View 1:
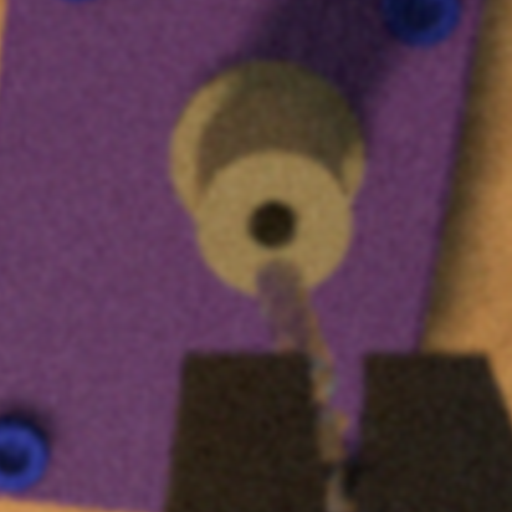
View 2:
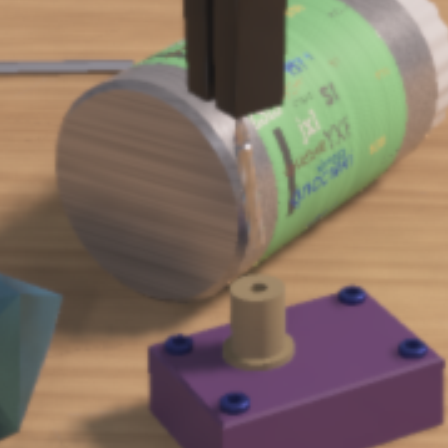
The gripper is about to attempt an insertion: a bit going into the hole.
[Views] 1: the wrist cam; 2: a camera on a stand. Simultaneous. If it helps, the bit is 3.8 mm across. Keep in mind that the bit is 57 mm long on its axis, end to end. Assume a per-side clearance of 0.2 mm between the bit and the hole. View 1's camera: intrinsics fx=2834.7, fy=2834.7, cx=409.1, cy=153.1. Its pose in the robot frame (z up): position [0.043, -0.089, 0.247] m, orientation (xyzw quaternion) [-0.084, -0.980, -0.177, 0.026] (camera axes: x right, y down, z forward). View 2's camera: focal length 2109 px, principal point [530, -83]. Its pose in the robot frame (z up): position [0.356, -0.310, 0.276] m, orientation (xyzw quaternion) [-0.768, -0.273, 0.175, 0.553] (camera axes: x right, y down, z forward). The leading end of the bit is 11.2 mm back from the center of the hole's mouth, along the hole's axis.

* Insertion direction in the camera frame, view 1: [-0.08, -0.34, 0.94]
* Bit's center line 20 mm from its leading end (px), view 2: [245, 166]
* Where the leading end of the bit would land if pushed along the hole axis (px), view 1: [273, 226]
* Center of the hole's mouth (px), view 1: [274, 224]
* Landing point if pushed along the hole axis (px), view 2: [258, 287]
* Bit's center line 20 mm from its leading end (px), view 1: [302, 359]
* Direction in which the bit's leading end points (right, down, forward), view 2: [0.08, 0.93, 0.37]
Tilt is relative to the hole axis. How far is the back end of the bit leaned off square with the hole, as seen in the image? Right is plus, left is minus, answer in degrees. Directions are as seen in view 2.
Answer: -6.9°
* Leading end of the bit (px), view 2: [257, 244]
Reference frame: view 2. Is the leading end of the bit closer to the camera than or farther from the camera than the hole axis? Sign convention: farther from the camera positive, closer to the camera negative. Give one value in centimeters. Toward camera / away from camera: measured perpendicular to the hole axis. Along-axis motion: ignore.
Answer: 0.0
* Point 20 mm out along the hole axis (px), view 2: [256, 209]
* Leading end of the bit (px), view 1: [278, 280]
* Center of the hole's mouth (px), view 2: [257, 287]
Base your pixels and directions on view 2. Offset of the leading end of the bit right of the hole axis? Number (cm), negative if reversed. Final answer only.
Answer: 0.0
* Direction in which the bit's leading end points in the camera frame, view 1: [-0.13, -0.23, 0.96]
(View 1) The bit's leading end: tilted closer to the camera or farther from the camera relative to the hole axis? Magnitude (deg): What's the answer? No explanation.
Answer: 6.3° farther
